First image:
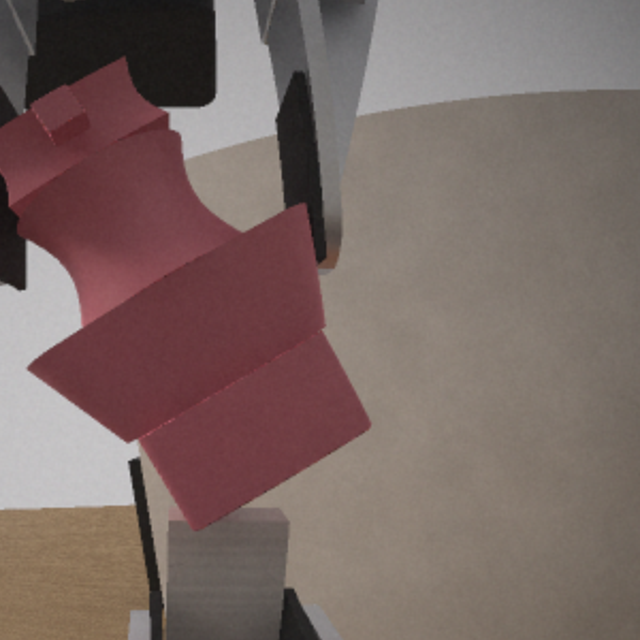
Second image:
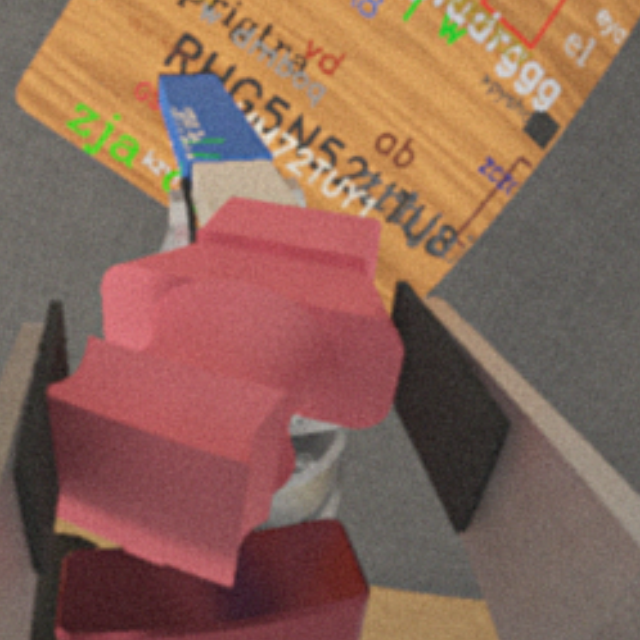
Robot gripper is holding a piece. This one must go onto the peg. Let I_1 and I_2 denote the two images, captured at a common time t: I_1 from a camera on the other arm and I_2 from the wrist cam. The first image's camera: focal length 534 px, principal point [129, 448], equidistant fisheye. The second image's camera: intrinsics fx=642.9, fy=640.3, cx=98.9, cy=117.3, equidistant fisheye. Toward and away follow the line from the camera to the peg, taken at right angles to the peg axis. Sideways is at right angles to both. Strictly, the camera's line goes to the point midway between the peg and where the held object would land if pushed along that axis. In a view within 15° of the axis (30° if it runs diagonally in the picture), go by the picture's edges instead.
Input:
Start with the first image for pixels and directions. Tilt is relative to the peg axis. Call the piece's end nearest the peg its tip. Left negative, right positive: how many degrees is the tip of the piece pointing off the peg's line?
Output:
30.9°
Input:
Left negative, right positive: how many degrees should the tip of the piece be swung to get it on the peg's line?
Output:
-30.9°
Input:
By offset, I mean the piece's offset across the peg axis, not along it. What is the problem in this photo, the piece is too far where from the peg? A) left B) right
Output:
B
